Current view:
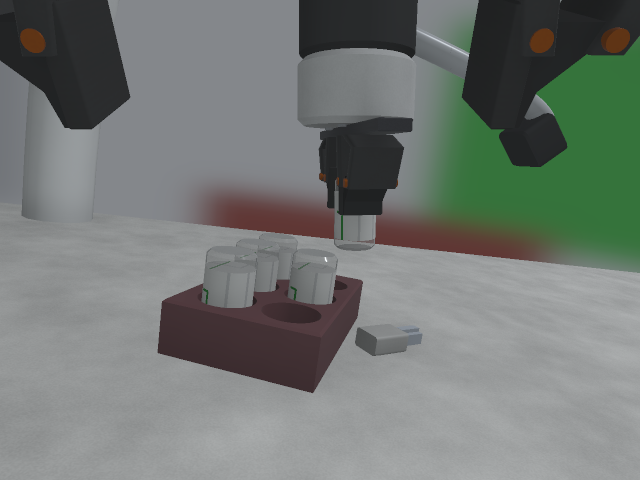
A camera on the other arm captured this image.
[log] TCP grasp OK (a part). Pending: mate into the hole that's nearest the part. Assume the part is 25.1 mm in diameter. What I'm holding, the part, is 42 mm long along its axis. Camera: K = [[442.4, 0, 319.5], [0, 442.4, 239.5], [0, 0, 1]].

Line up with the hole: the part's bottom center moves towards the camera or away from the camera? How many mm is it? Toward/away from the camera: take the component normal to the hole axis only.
Hard to tell from this view: probably between 5.0 mm towards and 7.0 mm away. A closer look or another angle would help.
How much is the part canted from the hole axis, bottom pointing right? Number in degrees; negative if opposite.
7.2
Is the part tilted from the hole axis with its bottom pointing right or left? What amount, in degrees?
7.2 deg right
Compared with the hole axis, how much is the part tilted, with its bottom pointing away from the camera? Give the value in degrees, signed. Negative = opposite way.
2.8
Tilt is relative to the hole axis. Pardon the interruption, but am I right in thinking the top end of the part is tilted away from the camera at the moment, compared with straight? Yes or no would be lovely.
No
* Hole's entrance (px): (324, 283)
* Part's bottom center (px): (354, 247)
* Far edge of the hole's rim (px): (325, 278)
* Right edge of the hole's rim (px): (347, 286)
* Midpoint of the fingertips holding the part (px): (353, 210)
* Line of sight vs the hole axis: 75.9 deg
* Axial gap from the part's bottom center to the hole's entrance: 26.4 mm
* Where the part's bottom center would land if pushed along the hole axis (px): (348, 288)
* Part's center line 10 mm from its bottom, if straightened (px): (356, 231)
